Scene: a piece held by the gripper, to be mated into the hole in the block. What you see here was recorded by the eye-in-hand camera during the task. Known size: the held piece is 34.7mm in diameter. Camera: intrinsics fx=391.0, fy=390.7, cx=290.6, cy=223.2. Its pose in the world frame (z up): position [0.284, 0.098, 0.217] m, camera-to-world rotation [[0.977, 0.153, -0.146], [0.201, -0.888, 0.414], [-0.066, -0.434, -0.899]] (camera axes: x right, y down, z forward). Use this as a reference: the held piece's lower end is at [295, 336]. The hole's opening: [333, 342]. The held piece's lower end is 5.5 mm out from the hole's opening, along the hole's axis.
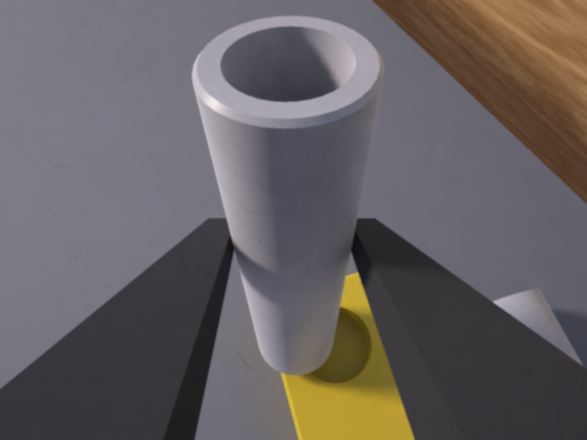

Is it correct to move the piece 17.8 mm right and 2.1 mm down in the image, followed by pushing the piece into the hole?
No. Swing the piece's upper end 3° left and 11° down in the image, pivoting on its bottom. Then make that move, and slide it straight in.

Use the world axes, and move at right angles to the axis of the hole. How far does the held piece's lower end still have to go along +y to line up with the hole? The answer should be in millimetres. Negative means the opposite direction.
1.5

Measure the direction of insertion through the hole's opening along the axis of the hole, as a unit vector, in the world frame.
[0.00, 0.00, -1.00]

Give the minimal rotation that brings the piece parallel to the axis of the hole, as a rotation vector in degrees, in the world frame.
[11, 0, 0]

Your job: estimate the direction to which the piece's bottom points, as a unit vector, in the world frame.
[-0.01, -0.19, -0.98]

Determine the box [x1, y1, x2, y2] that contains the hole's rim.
[296, 306, 371, 382]

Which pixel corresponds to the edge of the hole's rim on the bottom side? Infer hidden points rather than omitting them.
[335, 383]

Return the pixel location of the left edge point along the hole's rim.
[296, 343]

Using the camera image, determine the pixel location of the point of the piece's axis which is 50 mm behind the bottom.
[294, 286]

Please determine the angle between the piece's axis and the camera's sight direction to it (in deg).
20°

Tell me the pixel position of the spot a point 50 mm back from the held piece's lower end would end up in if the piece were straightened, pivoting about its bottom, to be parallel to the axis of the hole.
[287, 311]
